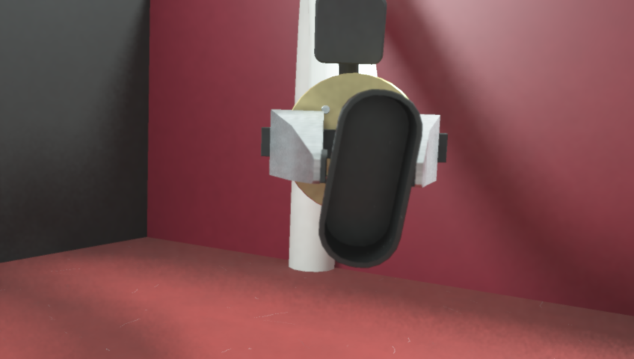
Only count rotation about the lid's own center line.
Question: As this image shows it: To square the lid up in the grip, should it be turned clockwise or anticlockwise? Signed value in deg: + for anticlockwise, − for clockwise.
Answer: 9
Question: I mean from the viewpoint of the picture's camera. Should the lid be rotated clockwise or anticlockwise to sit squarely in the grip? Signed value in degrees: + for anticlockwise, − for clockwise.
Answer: 9
